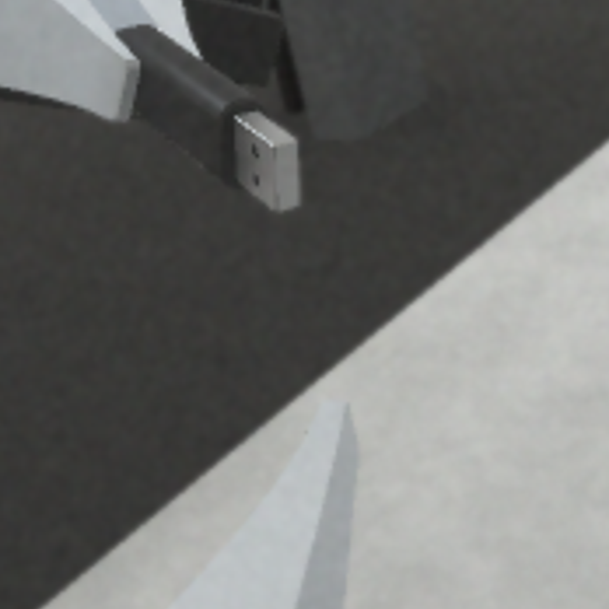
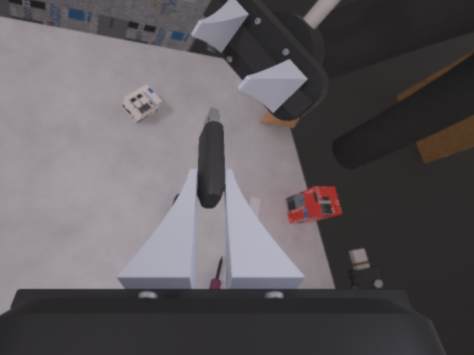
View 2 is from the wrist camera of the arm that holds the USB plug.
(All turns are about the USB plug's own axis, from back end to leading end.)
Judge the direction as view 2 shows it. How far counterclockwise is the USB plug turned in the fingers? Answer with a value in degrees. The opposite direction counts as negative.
-20
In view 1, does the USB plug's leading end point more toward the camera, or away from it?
toward
